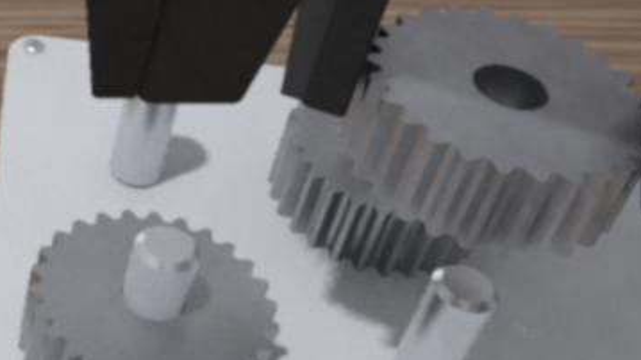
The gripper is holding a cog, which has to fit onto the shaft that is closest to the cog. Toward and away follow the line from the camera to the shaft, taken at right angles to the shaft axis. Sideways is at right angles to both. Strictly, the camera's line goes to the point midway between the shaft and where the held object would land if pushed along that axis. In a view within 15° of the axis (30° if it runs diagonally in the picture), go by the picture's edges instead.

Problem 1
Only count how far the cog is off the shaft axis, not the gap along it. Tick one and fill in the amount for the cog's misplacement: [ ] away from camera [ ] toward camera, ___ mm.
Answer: Away from camera, 3 mm
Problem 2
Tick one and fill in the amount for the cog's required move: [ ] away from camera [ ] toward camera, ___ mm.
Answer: Toward camera, 3 mm
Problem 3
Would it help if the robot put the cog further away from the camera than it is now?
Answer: No
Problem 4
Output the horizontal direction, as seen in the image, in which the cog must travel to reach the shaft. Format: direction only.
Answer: right
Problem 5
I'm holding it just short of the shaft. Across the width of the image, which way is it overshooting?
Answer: To the left.
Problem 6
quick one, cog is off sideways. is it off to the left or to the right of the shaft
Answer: to the left
